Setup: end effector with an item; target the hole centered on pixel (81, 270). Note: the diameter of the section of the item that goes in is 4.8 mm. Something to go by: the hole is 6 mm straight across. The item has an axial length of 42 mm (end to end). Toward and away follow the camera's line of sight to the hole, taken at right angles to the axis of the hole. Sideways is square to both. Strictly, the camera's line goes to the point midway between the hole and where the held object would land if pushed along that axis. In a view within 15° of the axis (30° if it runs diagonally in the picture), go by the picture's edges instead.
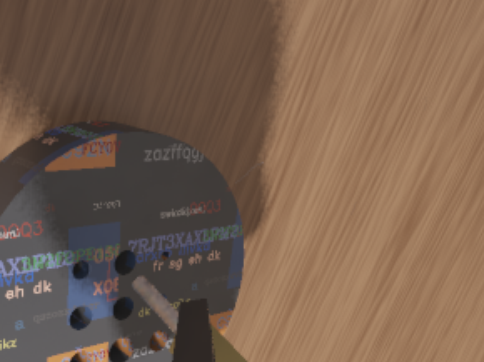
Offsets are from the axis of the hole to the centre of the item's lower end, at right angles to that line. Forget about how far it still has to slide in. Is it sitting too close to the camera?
No
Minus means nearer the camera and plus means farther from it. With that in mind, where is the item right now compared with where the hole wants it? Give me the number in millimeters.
+4.9 mm
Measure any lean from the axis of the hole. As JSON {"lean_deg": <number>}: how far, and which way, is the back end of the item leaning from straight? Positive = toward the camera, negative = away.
{"lean_deg": -16}
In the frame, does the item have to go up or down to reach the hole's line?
It has to go down in the frame.
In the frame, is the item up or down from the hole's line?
It's up from the line in the frame.
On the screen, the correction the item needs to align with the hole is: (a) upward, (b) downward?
(b) downward
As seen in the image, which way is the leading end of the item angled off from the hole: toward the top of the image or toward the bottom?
top
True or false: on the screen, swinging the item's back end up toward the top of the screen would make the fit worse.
False
